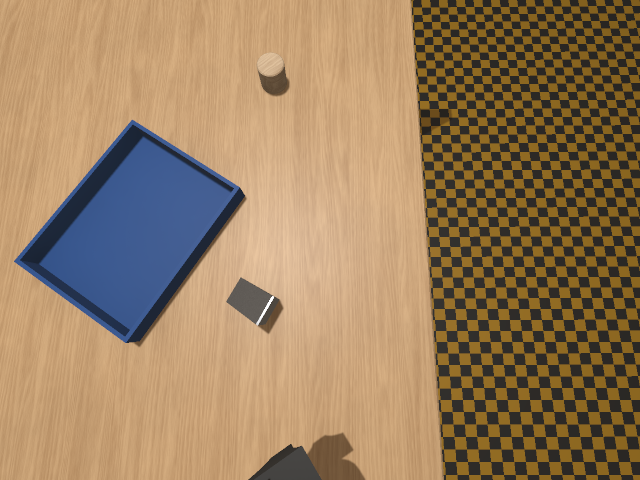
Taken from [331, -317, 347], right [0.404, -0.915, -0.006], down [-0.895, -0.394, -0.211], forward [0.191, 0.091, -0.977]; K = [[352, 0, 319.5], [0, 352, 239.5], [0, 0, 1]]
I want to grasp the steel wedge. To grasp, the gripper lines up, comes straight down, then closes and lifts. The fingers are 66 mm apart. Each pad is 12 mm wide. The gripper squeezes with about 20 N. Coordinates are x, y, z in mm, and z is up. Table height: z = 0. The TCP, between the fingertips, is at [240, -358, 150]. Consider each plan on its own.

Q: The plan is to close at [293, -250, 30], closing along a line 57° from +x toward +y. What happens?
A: The fingers miss it, and close on air.

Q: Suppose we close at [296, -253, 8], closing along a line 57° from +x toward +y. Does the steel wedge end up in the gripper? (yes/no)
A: no
